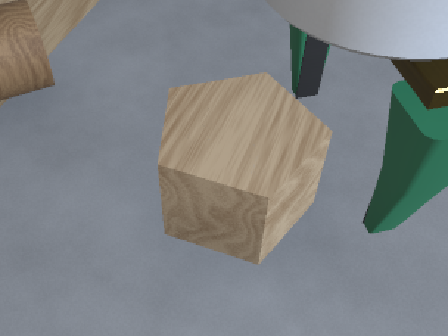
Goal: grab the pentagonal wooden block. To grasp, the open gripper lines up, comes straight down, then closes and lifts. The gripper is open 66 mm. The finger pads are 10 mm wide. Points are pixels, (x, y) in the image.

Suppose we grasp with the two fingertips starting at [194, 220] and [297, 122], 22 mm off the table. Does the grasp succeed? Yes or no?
Yes
